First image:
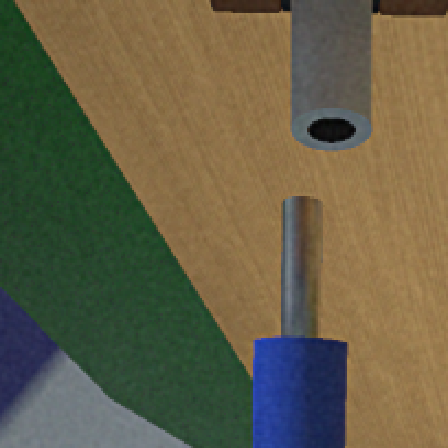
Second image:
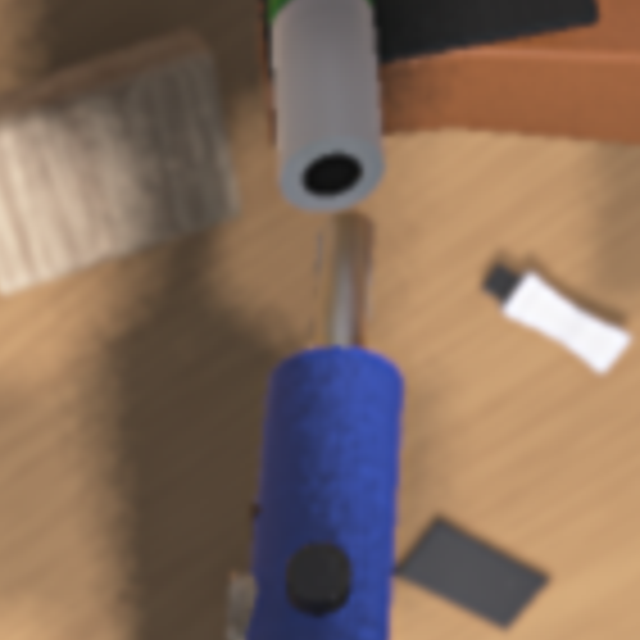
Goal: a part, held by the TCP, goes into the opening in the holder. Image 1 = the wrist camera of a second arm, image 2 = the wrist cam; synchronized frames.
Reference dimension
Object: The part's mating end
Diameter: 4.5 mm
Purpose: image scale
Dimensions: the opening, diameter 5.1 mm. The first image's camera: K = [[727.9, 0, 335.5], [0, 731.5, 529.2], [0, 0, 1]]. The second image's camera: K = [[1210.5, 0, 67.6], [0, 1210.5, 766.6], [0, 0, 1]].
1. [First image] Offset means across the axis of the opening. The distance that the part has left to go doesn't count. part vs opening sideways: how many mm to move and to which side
3 mm, right
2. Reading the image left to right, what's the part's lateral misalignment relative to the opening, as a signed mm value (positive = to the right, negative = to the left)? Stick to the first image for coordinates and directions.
-3 mm
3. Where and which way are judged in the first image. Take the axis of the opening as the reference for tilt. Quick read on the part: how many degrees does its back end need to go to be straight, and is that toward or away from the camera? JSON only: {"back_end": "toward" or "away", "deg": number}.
{"back_end": "toward", "deg": 7}
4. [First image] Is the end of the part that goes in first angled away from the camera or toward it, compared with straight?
toward
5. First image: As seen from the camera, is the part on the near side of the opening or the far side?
near
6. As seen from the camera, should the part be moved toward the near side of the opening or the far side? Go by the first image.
far
